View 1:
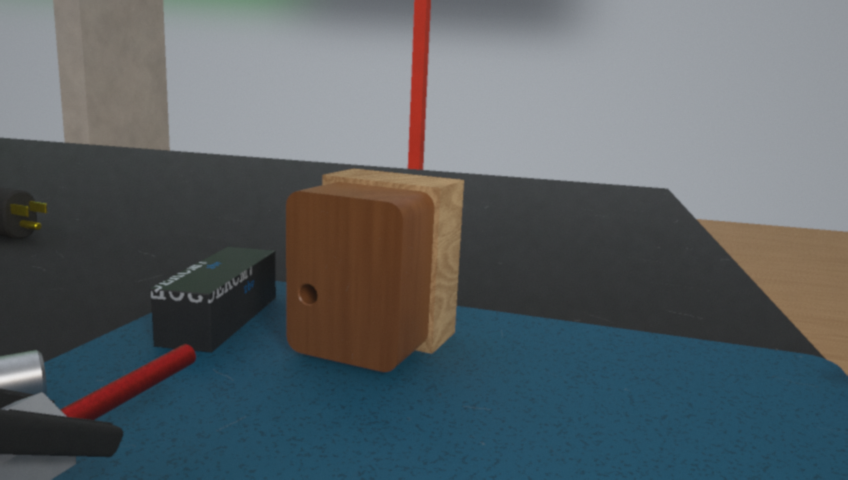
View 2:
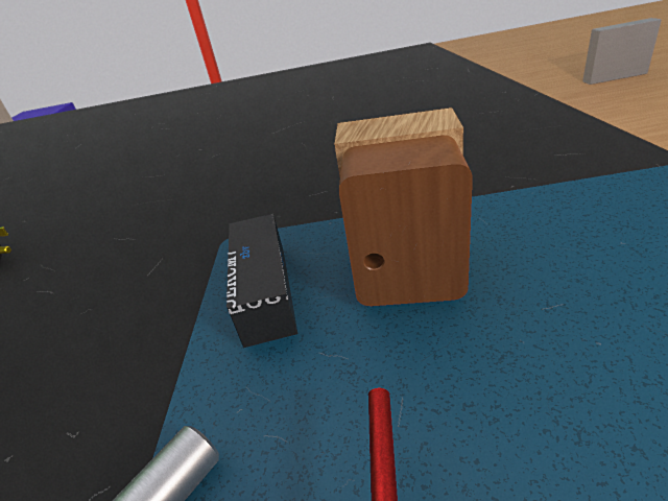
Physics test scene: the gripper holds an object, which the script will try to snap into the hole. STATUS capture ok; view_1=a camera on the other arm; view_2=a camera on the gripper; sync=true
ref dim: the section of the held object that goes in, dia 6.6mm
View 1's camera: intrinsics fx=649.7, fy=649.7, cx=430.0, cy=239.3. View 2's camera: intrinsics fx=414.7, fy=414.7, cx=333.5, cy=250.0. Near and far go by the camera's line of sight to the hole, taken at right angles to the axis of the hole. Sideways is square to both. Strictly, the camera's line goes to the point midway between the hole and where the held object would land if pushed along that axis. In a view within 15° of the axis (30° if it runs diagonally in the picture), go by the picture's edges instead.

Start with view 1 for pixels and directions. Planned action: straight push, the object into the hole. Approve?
Yes. It's lined up and straight, so guide it straight in.
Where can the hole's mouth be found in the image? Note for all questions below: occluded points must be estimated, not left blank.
[307, 294]
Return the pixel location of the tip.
[187, 354]
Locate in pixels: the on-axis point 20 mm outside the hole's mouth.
[278, 309]
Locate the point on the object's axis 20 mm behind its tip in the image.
[136, 382]
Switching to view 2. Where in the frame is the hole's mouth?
[373, 261]
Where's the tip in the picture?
[378, 394]
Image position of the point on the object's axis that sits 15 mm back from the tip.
[381, 442]
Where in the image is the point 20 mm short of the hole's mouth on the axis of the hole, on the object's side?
[374, 291]
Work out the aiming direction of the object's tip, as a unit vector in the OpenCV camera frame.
[0.04, -0.60, 0.80]
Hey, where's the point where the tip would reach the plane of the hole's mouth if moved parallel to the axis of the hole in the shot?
[374, 261]
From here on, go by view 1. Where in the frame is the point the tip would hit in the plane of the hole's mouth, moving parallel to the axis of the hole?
[308, 294]
